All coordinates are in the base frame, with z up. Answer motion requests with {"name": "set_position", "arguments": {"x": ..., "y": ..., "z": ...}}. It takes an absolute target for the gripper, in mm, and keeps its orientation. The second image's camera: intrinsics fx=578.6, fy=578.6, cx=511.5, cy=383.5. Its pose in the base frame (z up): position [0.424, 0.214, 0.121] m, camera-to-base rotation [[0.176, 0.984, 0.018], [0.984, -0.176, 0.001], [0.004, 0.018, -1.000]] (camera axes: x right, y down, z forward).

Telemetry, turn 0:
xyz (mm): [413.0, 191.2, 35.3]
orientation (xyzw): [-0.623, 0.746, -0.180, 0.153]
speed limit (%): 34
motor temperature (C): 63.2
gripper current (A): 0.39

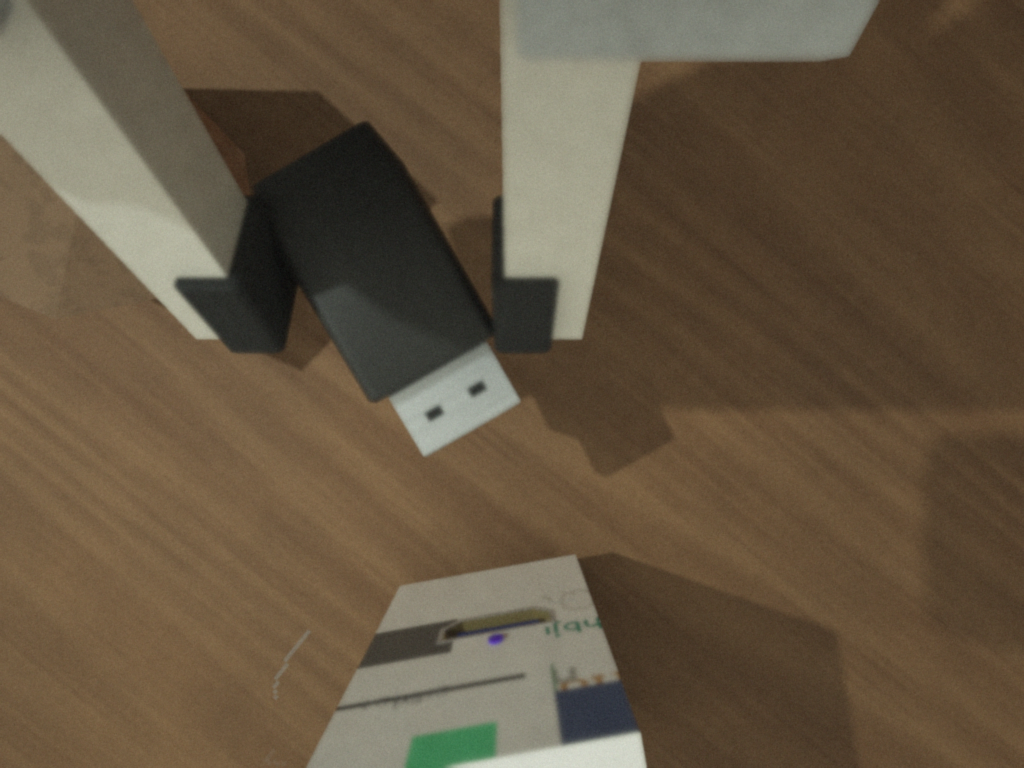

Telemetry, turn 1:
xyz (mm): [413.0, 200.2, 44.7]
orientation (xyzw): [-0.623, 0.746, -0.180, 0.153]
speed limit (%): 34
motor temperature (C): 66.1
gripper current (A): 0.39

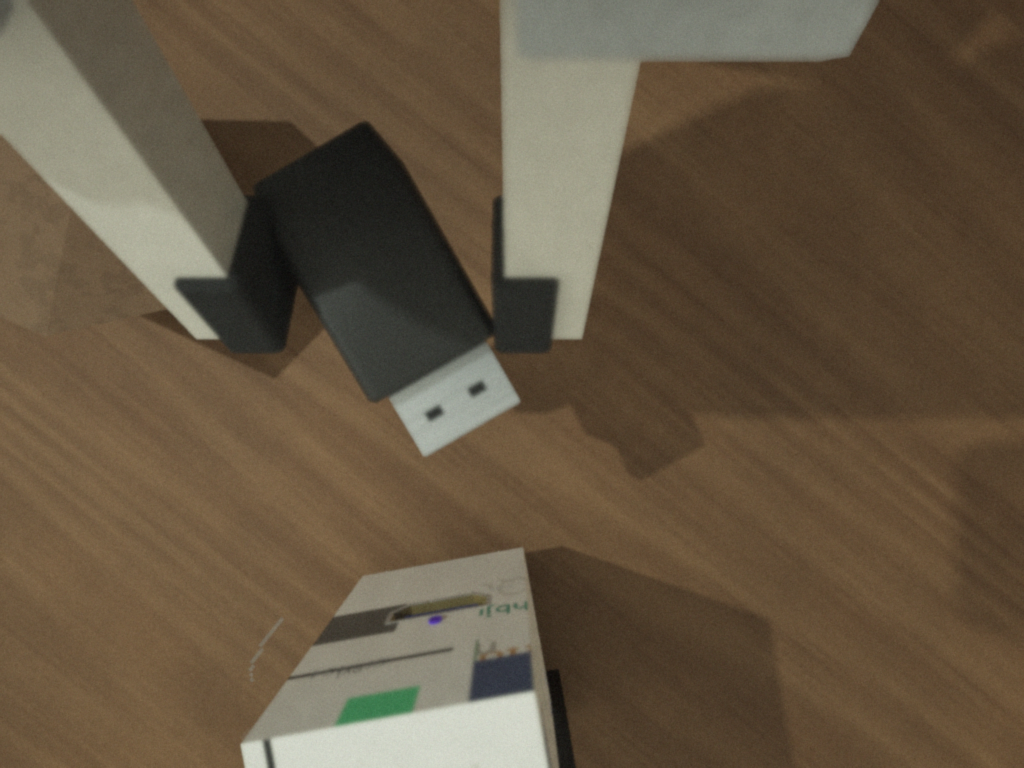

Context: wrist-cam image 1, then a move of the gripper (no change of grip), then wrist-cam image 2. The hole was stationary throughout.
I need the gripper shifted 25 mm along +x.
{"name": "set_position", "arguments": {"x": 438.0, "y": 200.2, "z": 44.7}}

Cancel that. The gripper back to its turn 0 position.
{"name": "set_position", "arguments": {"x": 413.0, "y": 191.2, "z": 35.3}}
